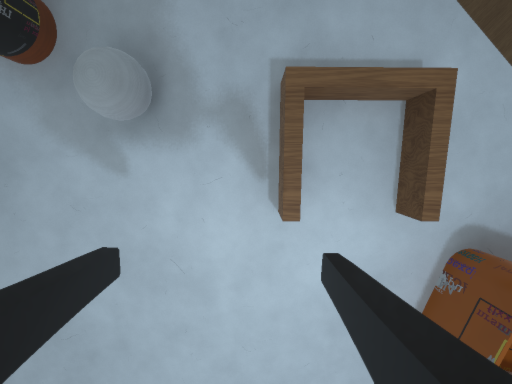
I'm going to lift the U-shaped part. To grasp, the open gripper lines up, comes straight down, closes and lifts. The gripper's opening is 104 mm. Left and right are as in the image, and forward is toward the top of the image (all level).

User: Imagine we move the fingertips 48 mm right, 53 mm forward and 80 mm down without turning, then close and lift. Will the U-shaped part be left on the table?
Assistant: No

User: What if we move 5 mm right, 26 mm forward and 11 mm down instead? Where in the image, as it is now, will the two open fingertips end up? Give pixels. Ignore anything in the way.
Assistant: [136, 206] and [325, 211]

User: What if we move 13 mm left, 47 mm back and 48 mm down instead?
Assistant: [147, 290] and [283, 293]
